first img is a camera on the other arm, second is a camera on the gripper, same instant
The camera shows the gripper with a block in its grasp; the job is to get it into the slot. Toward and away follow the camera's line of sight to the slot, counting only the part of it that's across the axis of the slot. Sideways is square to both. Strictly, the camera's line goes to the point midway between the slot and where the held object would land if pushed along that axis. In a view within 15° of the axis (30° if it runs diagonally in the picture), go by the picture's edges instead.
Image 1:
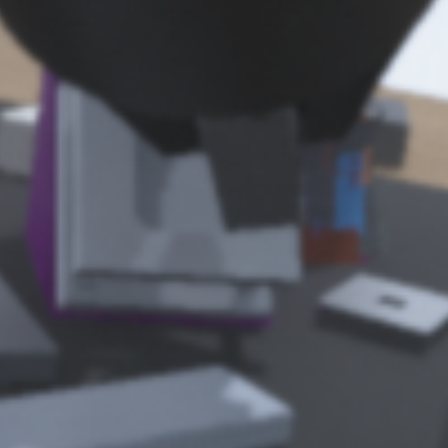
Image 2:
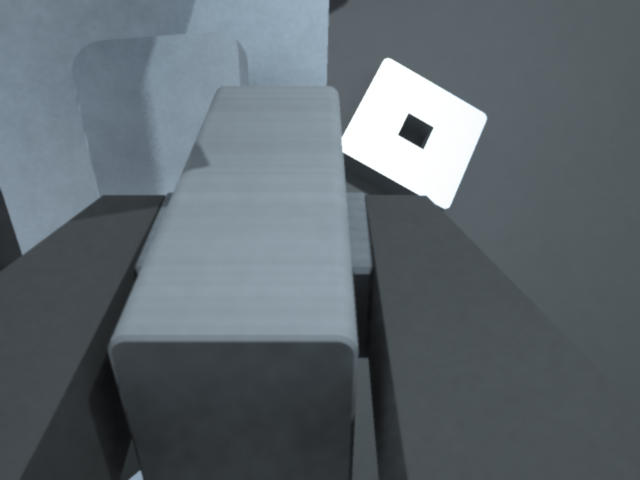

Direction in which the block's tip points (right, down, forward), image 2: [0.00, -0.55, 0.83]
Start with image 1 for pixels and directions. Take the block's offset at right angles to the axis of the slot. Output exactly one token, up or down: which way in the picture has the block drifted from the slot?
down
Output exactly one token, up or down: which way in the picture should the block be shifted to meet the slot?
up
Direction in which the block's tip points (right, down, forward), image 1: [0.14, 0.46, 0.87]
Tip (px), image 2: (279, 160)
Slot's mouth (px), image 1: (187, 169)
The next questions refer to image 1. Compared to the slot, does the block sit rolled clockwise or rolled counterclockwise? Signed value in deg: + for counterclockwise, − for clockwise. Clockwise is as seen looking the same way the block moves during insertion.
1.0
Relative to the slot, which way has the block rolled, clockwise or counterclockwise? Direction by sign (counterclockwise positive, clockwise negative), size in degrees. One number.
1.0
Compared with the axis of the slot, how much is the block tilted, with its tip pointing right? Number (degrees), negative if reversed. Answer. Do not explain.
20.4
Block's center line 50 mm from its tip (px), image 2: (246, 424)
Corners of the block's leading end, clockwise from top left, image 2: (214, 85), (339, 85), (336, 226), (228, 226)
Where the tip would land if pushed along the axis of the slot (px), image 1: (253, 189)
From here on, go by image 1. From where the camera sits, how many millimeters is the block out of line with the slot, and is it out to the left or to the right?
15 mm, to the right
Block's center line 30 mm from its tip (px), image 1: (250, 117)
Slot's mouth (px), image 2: (172, 138)
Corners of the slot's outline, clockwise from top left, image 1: (132, 105), (236, 113), (243, 236), (135, 229)
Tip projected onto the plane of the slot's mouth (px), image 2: (270, 147)
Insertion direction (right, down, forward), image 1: [-0.21, 0.46, 0.86]
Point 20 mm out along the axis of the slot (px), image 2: (197, 203)
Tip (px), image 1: (260, 179)
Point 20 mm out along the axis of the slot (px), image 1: (210, 130)
